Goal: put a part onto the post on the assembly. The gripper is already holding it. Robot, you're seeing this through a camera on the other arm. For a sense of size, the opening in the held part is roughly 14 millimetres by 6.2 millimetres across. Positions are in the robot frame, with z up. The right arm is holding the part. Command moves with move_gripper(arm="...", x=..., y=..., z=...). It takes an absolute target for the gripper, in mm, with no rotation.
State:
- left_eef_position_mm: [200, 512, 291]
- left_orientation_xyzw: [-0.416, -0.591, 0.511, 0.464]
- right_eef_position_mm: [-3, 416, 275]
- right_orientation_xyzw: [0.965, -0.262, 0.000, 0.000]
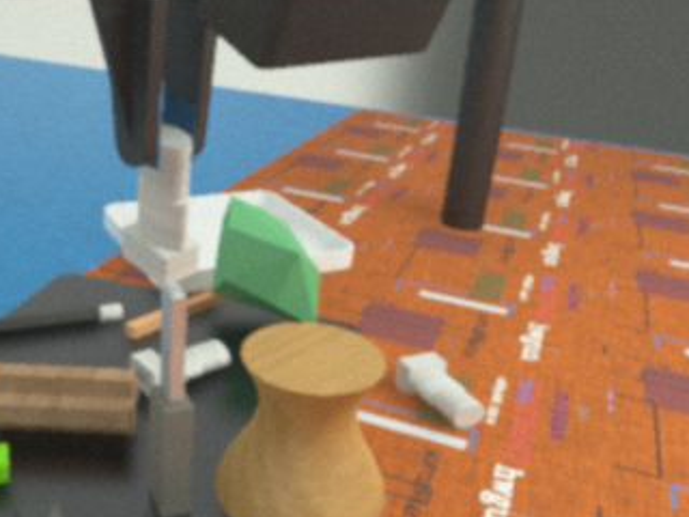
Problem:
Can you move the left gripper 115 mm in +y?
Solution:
move_gripper(arm="left", x=200, y=627, z=291)
